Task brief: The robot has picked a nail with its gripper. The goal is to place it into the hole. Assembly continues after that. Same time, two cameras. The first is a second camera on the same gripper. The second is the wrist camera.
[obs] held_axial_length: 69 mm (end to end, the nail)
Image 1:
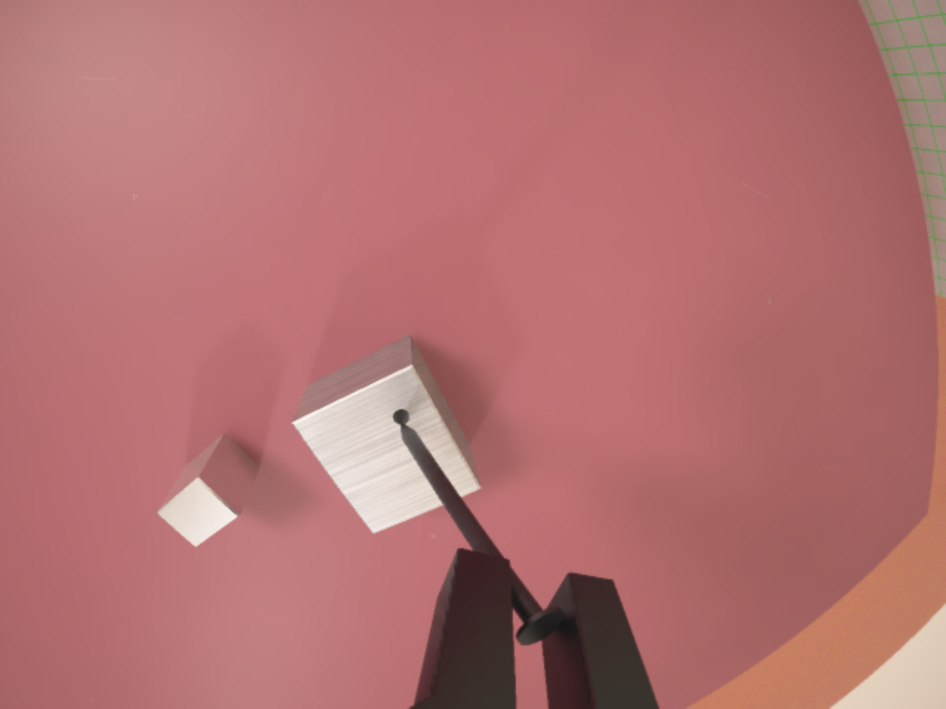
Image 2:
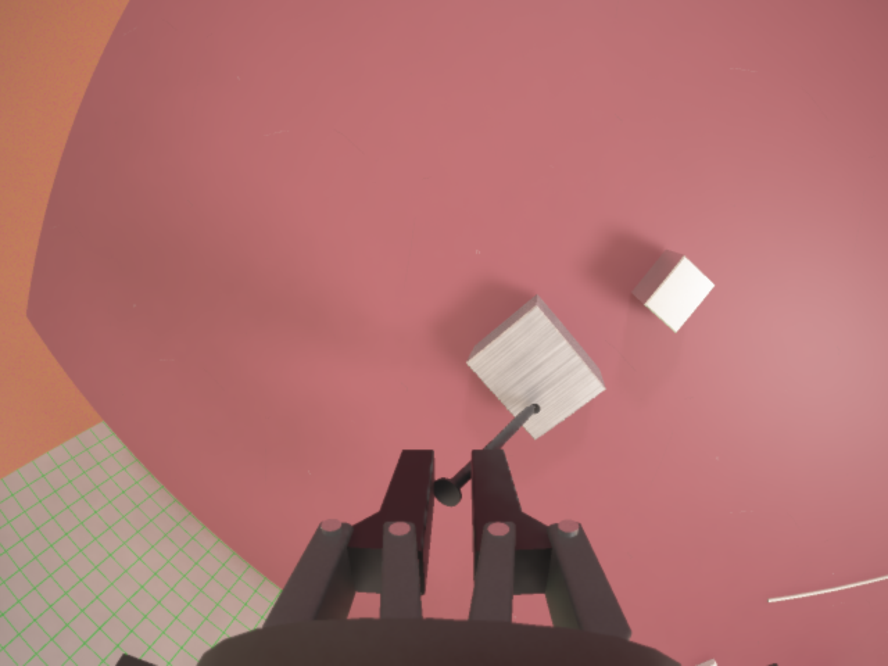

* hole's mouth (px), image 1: [401, 417]
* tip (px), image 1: [401, 422]
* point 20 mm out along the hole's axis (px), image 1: [402, 458]
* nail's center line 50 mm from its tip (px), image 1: [490, 556]
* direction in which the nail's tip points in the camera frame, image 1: [-0.45, -0.41, 0.80]
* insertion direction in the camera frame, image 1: [-0.14, -0.35, 0.93]
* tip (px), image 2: [534, 405]
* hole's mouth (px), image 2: [534, 408]
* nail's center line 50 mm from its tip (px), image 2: [476, 463]
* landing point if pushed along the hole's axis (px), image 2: [534, 405]
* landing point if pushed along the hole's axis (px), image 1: [401, 422]

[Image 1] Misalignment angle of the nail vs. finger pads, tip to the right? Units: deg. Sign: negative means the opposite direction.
-29

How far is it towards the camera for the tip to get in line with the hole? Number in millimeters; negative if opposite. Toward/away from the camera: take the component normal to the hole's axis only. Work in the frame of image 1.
2

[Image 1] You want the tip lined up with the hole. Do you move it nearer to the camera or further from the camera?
nearer

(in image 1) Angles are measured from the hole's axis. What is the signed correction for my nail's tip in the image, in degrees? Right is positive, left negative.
19°

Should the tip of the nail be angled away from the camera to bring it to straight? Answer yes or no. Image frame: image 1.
yes
